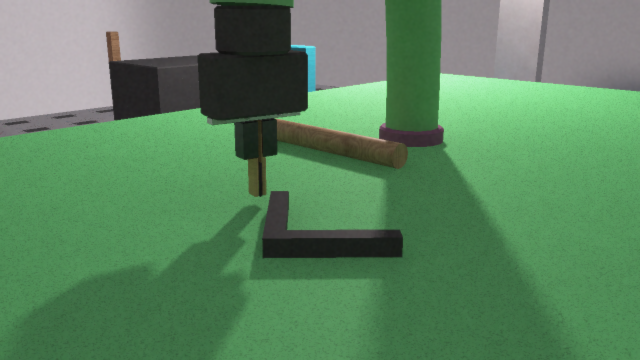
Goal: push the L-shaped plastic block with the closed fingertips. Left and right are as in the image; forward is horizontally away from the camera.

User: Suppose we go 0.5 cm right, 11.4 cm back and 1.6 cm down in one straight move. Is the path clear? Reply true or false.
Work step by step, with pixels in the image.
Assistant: Path of the gripper's tip: (257, 194) to (249, 260)
Height above the table: 0.8 cm to -0.9 cm
After 5.5 cm, a finger hits the table at (251, 219).
Answer: false
